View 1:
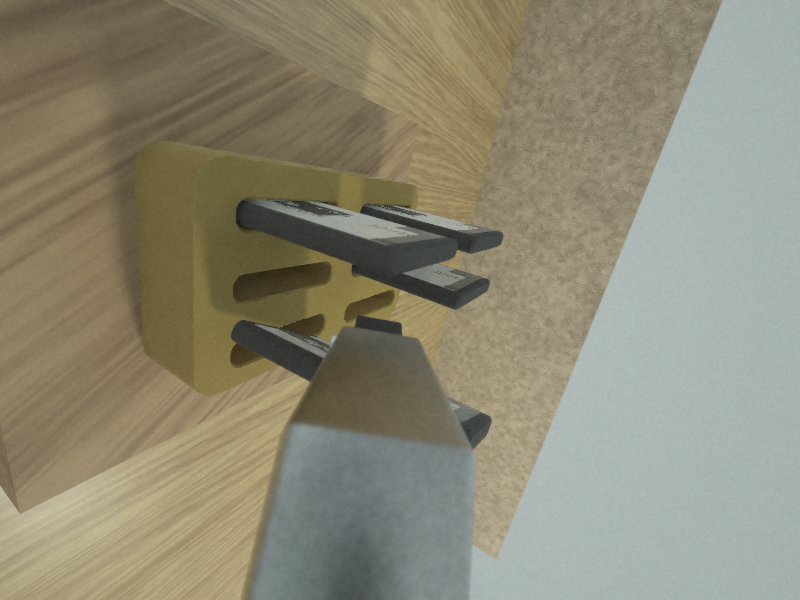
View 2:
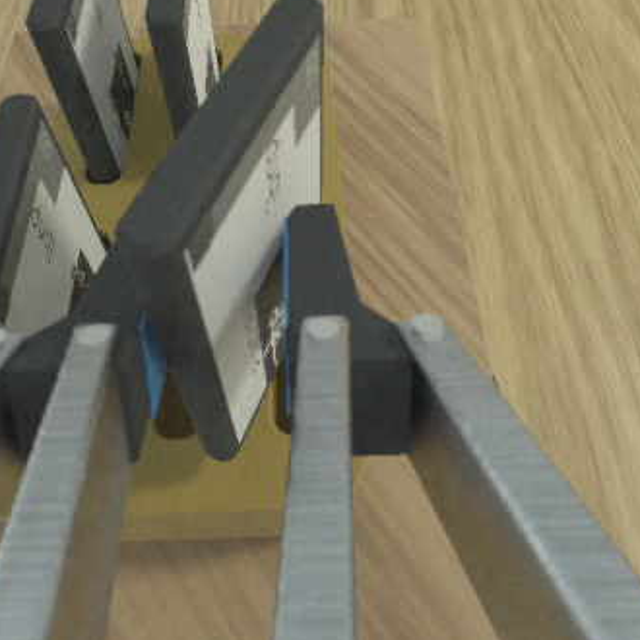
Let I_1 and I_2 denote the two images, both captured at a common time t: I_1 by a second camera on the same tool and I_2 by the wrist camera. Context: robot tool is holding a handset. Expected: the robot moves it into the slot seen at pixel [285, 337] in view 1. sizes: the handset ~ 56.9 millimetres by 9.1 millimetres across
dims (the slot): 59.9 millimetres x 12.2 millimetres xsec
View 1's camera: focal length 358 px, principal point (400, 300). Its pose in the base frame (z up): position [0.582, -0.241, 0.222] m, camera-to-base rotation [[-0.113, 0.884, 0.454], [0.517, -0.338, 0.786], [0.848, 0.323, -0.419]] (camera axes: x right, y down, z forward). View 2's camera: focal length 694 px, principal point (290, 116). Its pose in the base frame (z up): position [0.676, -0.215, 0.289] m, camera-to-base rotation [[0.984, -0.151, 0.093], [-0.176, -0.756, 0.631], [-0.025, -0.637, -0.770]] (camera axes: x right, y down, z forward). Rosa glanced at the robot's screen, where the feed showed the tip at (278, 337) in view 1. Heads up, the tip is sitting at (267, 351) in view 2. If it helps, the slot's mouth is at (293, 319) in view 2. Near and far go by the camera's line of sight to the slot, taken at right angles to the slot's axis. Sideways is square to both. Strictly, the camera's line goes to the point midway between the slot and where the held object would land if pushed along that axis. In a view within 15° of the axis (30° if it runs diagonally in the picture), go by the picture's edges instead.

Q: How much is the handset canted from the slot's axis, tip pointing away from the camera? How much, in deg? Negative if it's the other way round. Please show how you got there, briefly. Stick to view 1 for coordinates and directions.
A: If it were straight, the handset would be seen about 51° from end-on
It's seen about 52° from end-on
Its rear end leans 52 - 51 = 1° away from the camera, so its tip points toward the camera
Final answer: -1
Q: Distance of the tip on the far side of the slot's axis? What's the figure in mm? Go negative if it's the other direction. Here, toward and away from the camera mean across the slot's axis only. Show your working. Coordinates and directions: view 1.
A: View 1: tip at (278, 337), slot at (285, 337)
View 2: tip at (267, 351), slot at (293, 319)
Let g be the gap along the axis, d the offset away from view 1's camera, and s the offset downward in view 1
s ≈ 1.4 mm
In view 1 it looks -2.5 mm out along the axis: 0.78 g + 0.62 d = -2.5
In view 2 it looks -7.2 mm across the axis (right is positive): 0.61 d + 0.79 s = -7.2
Solving: g = 7.6 mm, d = -13.6 mm
Final answer: -13.6
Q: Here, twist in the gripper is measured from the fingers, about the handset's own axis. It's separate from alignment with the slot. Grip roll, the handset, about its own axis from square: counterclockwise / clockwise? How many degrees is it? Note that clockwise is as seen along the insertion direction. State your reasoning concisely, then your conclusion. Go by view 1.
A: Across its tip, its midline runs from (275, 343) to (281, 330)
Square in the fingers, that would run from (278, 343) to (279, 330)
So it's rolled about 26° clockwise
Final answer: clockwise, 26°
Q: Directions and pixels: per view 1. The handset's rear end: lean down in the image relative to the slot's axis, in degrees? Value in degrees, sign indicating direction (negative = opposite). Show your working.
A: Tip at (278, 337)
50 mm back along its center line: (369, 381)
If it were straight, that would be at (367, 383)
The difference has a component of 2.4 px up in the image
At about 2.58 px/mm, that's 2.4 / 2.58 = 0.9 mm
Its rear end leans asin(0.9 / 50) = 1° that way, so its tip points down in the image
Final answer: -1
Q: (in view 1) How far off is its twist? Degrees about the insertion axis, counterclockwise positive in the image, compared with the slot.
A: -26
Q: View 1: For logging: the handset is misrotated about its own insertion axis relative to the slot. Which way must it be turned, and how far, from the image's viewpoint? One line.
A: counterclockwise 26 degrees
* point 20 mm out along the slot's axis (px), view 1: (315, 352)
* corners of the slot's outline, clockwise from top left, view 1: (232, 344), (326, 312), (324, 331), (231, 369)
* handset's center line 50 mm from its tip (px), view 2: (253, 253)
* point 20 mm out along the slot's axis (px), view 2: (291, 287)
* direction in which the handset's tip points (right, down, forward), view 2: [0.03, 0.66, 0.75]
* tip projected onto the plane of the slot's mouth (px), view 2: (268, 362)
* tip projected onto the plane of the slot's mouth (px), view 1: (267, 331)
